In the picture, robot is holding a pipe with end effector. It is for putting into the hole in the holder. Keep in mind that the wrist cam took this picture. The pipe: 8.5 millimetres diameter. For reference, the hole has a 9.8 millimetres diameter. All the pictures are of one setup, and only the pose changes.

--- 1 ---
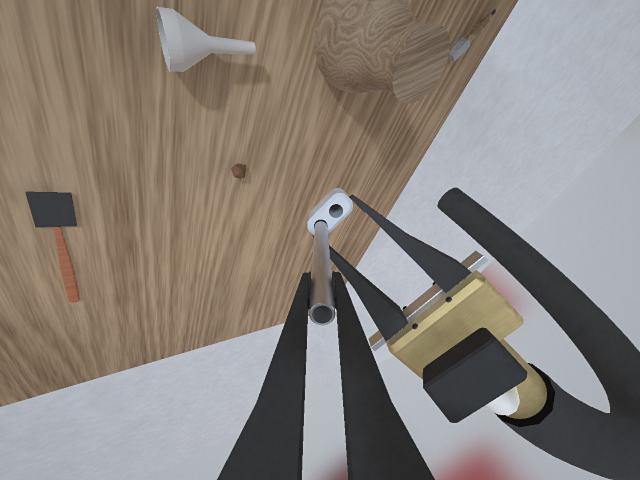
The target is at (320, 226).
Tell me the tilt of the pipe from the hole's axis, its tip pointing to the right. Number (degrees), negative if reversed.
0.0
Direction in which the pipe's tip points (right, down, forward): [0.00, -0.31, 0.95]

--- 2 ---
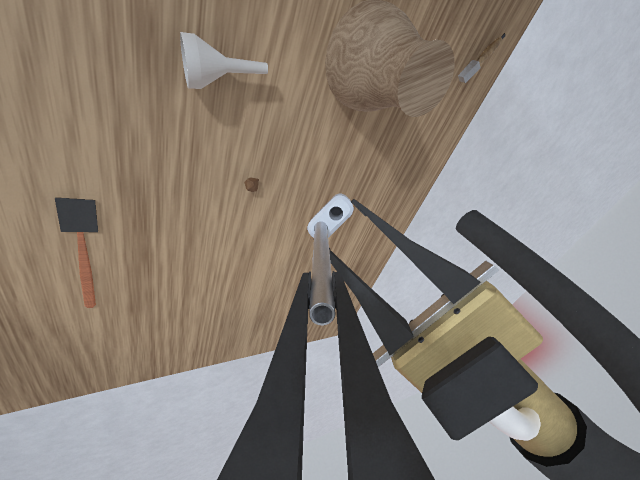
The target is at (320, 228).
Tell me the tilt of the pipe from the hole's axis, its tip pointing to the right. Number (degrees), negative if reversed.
-4.4
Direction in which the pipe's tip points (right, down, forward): [0.00, -0.31, 0.95]

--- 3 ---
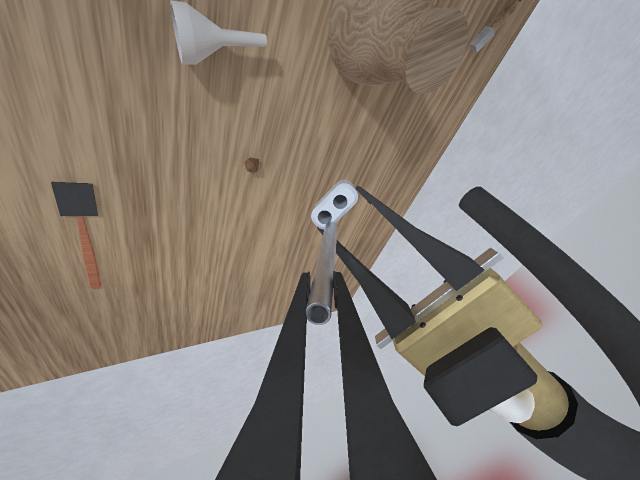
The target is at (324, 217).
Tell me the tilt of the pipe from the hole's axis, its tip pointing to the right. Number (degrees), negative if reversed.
0.0
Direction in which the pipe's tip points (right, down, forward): [0.08, -0.31, 0.95]

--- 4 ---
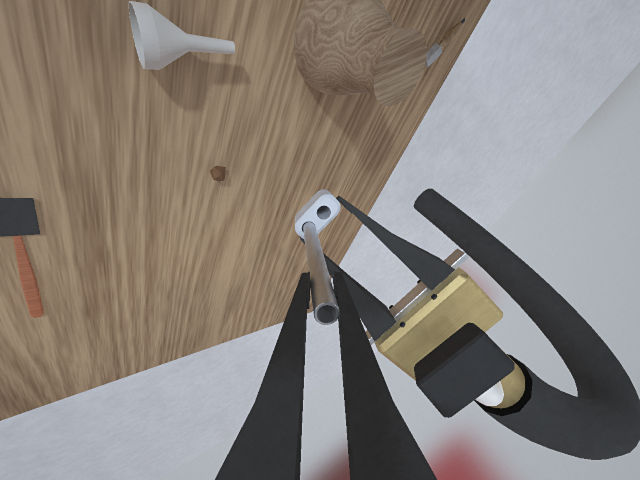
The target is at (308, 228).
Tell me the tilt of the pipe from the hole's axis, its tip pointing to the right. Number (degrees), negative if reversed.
-0.1
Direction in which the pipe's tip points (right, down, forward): [-0.09, -0.30, 0.95]

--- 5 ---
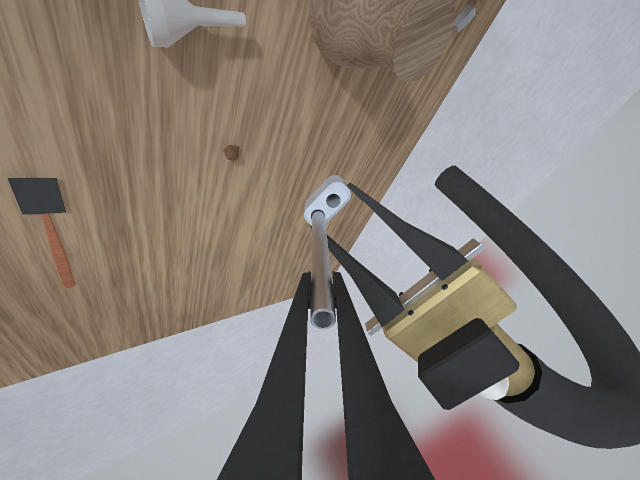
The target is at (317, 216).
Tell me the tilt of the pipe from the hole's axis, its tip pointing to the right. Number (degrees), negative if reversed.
-0.2
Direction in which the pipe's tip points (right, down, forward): [-0.02, -0.39, 0.92]

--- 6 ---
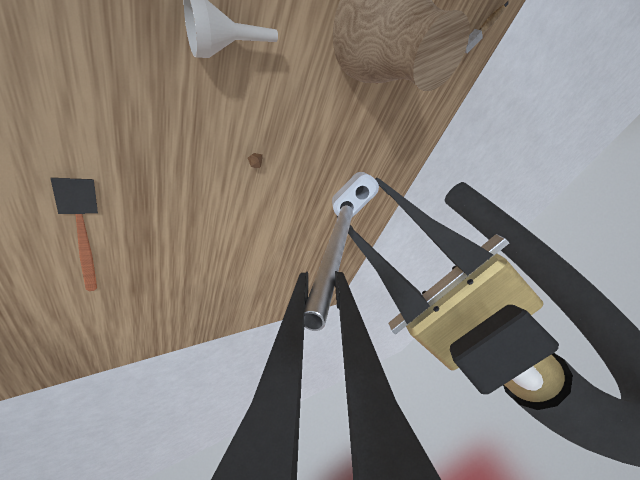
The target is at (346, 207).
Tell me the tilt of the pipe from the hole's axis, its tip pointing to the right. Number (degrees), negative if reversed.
11.0
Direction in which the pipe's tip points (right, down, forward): [0.19, -0.43, 0.88]

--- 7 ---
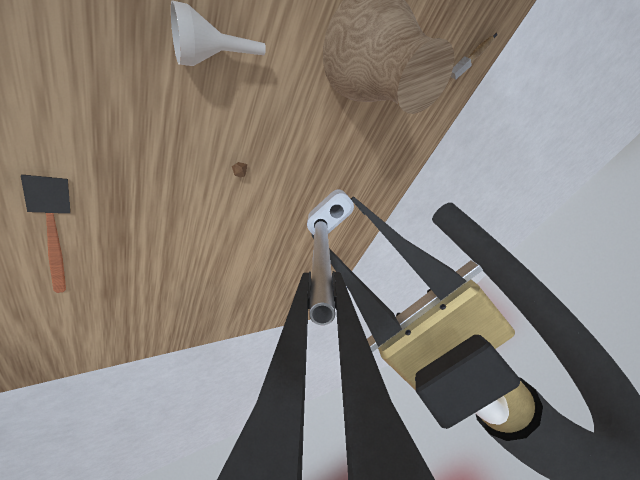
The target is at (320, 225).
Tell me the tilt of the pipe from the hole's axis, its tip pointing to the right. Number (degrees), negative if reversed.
0.4
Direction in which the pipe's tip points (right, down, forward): [0.00, -0.31, 0.95]

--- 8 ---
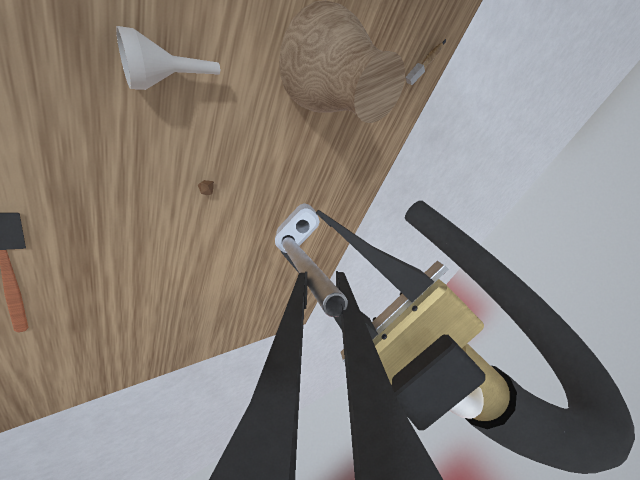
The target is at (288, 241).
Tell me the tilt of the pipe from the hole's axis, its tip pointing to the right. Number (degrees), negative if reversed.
-8.6
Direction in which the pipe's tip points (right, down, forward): [-0.25, -0.18, 0.95]
